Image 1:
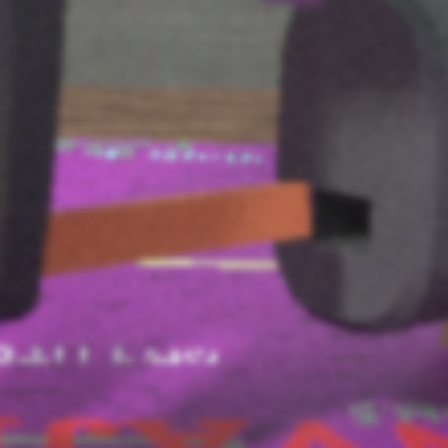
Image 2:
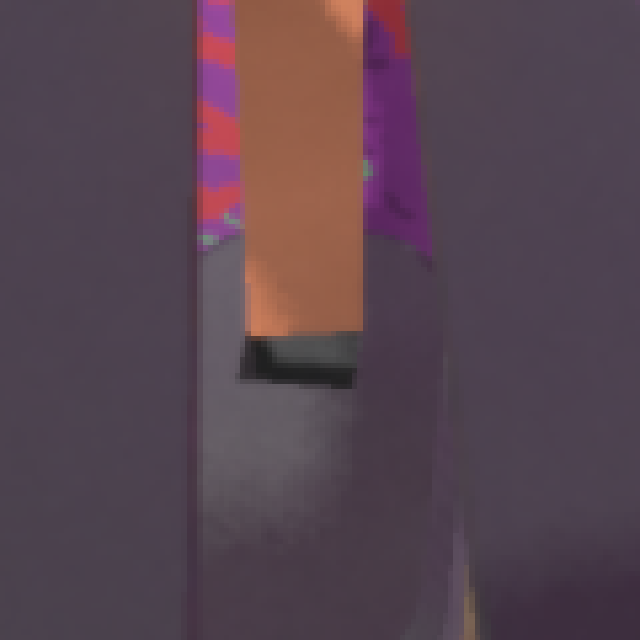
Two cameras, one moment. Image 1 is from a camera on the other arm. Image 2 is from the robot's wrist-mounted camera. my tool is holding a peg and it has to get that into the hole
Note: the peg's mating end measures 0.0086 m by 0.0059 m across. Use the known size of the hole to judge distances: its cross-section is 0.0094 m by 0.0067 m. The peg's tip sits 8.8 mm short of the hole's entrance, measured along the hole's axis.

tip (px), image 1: x=284, y=208
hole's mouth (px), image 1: x=341, y=220
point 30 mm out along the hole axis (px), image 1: x=150, y=248
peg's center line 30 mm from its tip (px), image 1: x=76, y=239
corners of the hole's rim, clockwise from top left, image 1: x=314, y=186, x=372, y=199, x=368, y=255, x=311, y=241
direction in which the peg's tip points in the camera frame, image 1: [0.70, -0.05, 0.71]
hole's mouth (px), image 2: x=301, y=348
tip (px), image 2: x=304, y=303
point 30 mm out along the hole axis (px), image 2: x=284, y=94
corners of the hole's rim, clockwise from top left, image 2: x=250, y=307, x=363, y=317, x=353, y=389, x=237, y=379
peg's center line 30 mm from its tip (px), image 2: x=297, y=27
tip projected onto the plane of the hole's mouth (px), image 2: x=309, y=371
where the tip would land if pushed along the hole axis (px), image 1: x=336, y=201
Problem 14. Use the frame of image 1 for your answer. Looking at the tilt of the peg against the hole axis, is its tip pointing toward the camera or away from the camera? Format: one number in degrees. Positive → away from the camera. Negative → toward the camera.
-1
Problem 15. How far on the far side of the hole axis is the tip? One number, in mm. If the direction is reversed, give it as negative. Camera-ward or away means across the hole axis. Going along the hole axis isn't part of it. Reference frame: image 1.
0.3
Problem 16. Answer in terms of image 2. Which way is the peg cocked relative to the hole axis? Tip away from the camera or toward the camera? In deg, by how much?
0°
